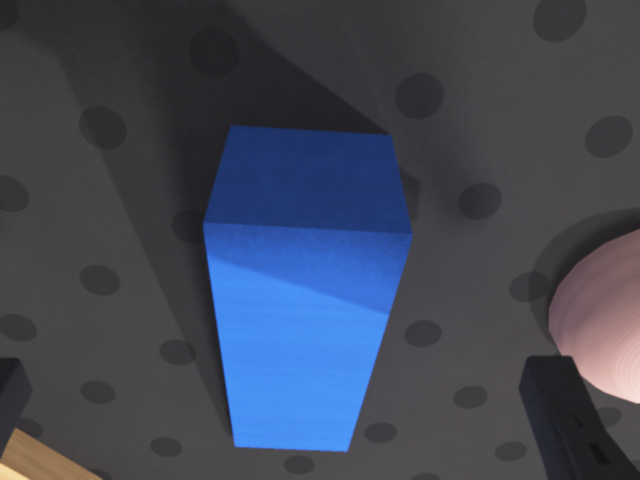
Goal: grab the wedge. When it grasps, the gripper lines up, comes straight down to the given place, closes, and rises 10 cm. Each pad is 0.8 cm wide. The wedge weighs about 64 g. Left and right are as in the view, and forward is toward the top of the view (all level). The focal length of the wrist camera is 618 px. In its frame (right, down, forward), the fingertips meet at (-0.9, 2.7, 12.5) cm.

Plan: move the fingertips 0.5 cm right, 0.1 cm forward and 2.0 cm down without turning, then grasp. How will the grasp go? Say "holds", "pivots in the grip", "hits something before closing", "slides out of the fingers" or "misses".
holds

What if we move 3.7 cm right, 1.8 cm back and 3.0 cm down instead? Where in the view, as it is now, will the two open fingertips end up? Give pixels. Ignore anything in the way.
(233, 336) and (620, 334)

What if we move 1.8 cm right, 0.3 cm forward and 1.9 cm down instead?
(138, 304) and (583, 303)
